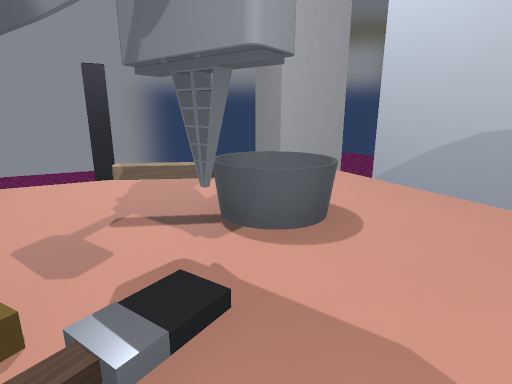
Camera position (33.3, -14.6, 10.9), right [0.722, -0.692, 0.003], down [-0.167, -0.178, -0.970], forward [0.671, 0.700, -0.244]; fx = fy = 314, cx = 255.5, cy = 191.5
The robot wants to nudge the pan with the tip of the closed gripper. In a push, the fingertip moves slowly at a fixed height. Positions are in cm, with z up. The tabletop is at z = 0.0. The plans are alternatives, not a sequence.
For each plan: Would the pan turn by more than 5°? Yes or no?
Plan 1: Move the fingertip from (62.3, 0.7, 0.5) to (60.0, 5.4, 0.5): No
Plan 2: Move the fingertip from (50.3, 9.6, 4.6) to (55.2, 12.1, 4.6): Yes
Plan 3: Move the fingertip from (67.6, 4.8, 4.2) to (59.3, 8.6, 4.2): No
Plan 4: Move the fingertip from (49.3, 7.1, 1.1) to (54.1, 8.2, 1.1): No
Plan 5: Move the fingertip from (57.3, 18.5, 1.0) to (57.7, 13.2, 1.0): No
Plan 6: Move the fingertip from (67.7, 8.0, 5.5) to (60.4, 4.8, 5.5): Yes
